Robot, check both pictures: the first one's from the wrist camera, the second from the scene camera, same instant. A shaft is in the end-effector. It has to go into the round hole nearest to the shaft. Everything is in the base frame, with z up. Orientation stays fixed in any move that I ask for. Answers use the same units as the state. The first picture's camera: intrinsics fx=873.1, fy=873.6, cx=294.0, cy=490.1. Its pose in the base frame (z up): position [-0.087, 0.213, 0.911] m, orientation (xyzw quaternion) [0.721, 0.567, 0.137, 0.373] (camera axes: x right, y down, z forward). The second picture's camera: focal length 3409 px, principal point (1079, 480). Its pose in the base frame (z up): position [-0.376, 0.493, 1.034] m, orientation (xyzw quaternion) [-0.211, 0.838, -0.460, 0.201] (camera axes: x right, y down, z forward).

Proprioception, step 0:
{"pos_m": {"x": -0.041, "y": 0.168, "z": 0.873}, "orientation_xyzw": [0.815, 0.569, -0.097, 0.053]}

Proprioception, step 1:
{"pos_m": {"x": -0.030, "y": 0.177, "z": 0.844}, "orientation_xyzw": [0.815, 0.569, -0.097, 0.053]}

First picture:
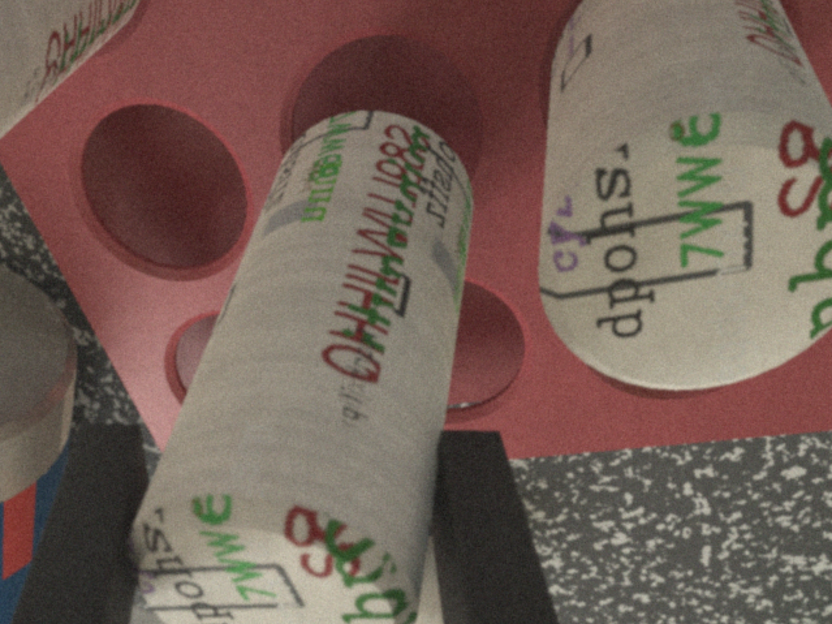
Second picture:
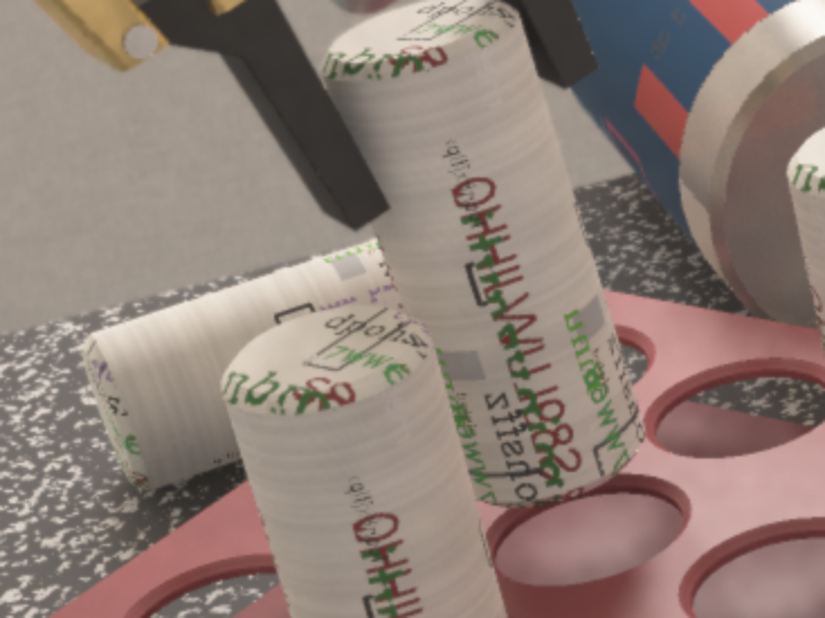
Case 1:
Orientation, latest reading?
[0.815, 0.569, -0.097, 0.053]
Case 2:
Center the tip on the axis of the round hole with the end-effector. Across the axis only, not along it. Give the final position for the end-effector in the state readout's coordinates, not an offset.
{"x": -0.035, "y": 0.178, "z": 0.844}
